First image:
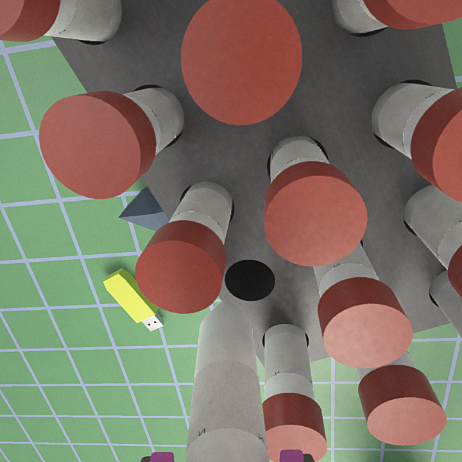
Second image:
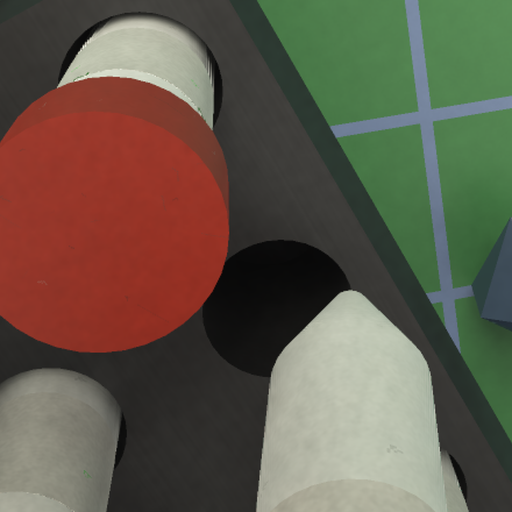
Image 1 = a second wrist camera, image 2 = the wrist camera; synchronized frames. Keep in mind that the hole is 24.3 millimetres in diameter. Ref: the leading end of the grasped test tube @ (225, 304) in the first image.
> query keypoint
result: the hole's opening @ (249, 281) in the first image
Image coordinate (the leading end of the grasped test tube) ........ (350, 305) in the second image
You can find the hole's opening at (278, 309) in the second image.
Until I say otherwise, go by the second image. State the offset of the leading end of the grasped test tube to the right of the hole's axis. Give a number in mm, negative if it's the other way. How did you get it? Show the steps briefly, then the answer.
Leading end at (350, 305), hole at (278, 309)
Gap along the axis ≈ 11.2 mm
Pushed straight in, it lands at (342, 273)
Its miss has a component of 68.9 px to the right
Scale that way ≈ 6.25 px/mm
Offset = 68.9 / 6.25 = 11.0 mm
Answer: 11.0
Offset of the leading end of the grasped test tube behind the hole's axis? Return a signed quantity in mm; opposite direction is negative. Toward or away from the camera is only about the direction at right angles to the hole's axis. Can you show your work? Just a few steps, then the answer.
The second image: leading end at (350, 305), hole at (278, 309)
The first image: leading end at (225, 304), hole at (249, 281)
Let g be the gap along the axis, d the offset away from the second image's camera, and s the offset to the right in the second image
s ≈ 11.0 mm
In the second image it looks 0.7 mm out along the axis: 0.46 g + 0.88 d - 0.06 s = 0.7
In the first image it looks 11.4 mm out along the axis: 0.58 g - 0.8 d + 0.14 s = 11.4
Solving: g = 11.1 mm, d = -4.3 mm
Answer: -4.3
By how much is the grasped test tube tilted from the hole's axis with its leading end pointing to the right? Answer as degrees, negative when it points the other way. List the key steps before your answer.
Leading end at (350, 305)
30 mm back along its center line: (351, 444)
If it were straight, that would be at (378, 420)
The difference has a component of 30.6 px to the left
At about 8.18 px/mm, that's 30.6 / 8.18 = 3.7 mm
Its back end leans asin(3.7 / 30) = 7° that way, so its leading end points to the right
Answer: 7
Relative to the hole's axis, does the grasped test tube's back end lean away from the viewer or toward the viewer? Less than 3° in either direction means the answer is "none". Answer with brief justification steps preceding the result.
Leading end at (350, 305)
30 mm back along its center line: (351, 444)
If it were straight, that would be at (378, 420)
The difference has a component of 19.5 px away from the viewer
At about 7.14 px/mm, that's 19.5 / 7.14 = 2.7 mm
Its back end leans asin(2.7 / 30) = 5° that way, so its leading end points toward the viewer
Answer: away
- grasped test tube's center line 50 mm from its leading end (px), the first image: (226, 391)
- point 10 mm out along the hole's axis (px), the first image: (248, 293)
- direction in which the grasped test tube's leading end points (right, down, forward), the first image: [-0.02, -0.35, 0.94]
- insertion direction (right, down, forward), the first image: [0.10, -0.44, 0.89]
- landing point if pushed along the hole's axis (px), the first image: (228, 289)
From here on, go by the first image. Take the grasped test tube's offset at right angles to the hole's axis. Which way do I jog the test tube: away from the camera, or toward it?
toward
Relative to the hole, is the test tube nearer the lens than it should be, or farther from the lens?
Farther
